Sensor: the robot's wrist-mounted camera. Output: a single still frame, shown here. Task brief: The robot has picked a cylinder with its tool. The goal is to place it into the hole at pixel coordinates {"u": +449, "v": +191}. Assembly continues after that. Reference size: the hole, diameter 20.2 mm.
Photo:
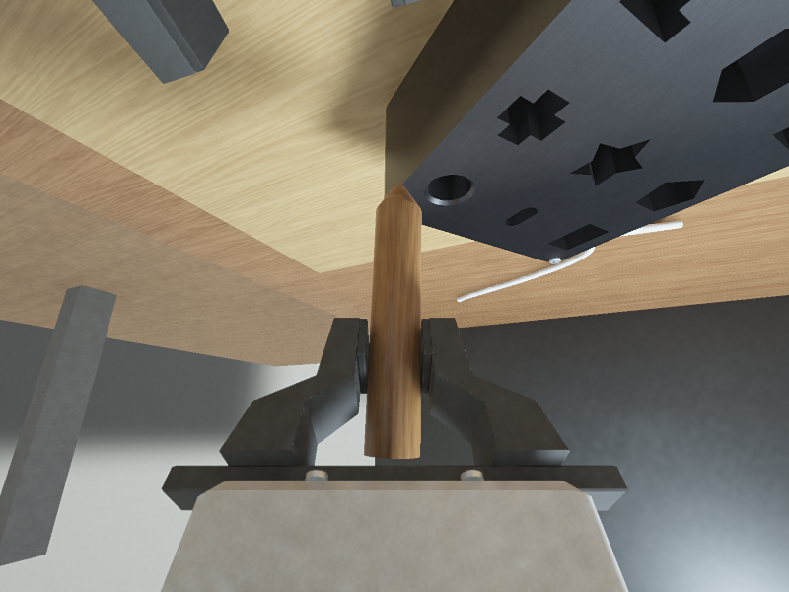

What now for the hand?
Shift the cylinder 21 mm to the right and 20 mm further from the camera. Then slide it straight in.
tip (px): [399, 188]
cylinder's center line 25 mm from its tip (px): [397, 245]
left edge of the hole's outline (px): [427, 192]
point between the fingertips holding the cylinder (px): [394, 339]
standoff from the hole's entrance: 12 mm
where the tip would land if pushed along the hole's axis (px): [399, 164]
